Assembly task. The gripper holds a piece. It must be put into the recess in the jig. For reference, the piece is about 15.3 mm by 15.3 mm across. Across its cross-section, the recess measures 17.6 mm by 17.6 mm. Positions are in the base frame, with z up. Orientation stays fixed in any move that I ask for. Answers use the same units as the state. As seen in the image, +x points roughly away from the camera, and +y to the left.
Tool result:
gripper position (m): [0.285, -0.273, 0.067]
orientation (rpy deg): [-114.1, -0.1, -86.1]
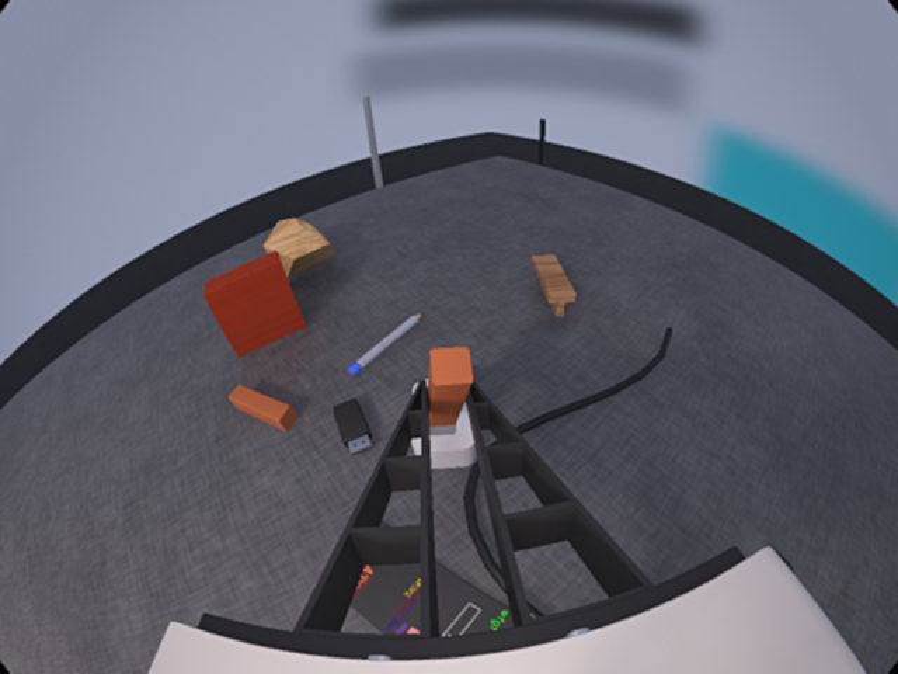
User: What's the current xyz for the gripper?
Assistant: [0.285, -0.273, 0.067]

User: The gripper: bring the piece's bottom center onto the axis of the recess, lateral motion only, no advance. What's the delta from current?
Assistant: [0.006, 0.001, 0.000]

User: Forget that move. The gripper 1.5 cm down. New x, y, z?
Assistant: [0.285, -0.273, 0.052]
